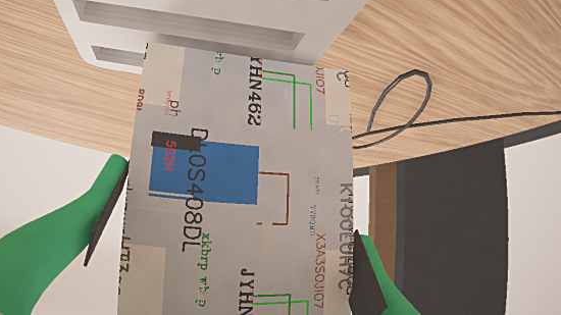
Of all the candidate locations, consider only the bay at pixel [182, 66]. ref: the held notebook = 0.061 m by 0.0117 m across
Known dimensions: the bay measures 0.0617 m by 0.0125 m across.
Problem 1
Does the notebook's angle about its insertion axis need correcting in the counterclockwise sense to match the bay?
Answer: Yes.
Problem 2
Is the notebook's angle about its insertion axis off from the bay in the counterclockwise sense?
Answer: No.
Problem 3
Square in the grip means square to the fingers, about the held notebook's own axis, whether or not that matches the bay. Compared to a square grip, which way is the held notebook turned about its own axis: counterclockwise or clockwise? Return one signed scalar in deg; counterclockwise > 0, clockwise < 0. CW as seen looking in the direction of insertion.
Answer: -0.2
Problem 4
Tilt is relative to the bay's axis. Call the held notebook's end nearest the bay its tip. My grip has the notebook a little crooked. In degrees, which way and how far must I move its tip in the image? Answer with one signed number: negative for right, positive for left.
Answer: -2.0°
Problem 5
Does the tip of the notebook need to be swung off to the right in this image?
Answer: Yes.
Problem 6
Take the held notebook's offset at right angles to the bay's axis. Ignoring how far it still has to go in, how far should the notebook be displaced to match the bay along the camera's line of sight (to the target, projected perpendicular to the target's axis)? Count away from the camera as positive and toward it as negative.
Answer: +13.9 mm
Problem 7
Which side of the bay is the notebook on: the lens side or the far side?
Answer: the lens side
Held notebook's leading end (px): [248, 65]
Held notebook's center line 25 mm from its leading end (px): [245, 148]
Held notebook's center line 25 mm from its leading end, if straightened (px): [241, 147]
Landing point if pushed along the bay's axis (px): [249, 57]
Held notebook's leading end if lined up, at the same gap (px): [181, 73]
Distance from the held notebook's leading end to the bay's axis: 24.8 mm
